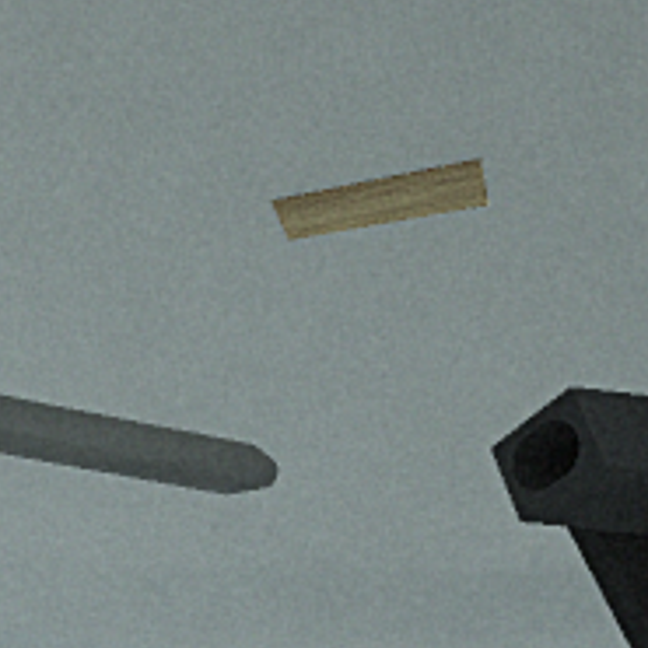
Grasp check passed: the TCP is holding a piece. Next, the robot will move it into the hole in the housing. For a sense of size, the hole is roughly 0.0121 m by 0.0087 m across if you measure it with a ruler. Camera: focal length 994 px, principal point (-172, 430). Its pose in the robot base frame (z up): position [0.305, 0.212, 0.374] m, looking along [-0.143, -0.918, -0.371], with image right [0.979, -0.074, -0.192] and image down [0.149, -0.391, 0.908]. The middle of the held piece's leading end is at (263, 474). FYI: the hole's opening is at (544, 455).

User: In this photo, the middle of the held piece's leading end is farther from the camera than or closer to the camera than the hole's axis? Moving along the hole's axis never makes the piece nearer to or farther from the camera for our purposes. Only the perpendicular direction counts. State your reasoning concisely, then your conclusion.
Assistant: Leading end at (263, 474), hole at (544, 455)
Gap along the axis ≈ 43.0 mm
Pushed straight in, it lands at (552, 503)
Its miss has a component of 13.6 px closer to the camera
Scale that way ≈ 5.74 px/mm
Offset = 13.6 / 5.74 = 2.4 mm
Answer: Closer

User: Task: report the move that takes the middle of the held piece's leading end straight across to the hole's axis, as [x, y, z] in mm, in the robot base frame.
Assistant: [-0.9, 0.5, -6.9]

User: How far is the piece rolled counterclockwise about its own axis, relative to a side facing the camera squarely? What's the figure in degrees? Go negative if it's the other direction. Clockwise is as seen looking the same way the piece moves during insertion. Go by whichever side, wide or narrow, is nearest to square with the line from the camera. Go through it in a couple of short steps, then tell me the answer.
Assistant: Across its leading end, its midline runs from (262, 488) to (264, 460)
Square to the camera, that would run from (260, 488) to (266, 460)
So it's rolled about 15° counterclockwise
Answer: 15

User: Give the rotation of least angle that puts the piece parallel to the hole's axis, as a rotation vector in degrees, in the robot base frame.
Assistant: [1, 2, 7]

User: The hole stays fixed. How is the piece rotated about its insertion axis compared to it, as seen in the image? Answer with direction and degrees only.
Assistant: clockwise 22 degrees

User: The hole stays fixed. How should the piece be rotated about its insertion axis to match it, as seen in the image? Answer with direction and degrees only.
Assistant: counterclockwise 22 degrees

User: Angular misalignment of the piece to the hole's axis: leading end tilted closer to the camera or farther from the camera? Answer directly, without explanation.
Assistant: Farther

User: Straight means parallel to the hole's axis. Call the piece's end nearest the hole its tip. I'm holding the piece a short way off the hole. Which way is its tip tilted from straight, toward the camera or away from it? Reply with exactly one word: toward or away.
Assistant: away

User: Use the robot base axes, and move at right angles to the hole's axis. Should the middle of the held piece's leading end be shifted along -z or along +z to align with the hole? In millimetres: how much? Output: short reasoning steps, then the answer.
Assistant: Move down in the image ≈ -6.6 mm, along [0.04, -0.40, 0.91]
Move farther from the camera ≈ 2.4 mm, along [-0.24, -0.89, -0.38]
z: -6.6 × 0.91 + 2.4 × -0.38 = -6.9 mm
Answer: -z, 6.9 mm

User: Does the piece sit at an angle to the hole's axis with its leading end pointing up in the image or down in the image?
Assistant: Down

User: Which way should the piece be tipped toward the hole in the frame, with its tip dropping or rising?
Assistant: rising
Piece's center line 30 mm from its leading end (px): (62, 436)
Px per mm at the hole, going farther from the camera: 5.7
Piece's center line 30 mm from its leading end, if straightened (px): (51, 453)
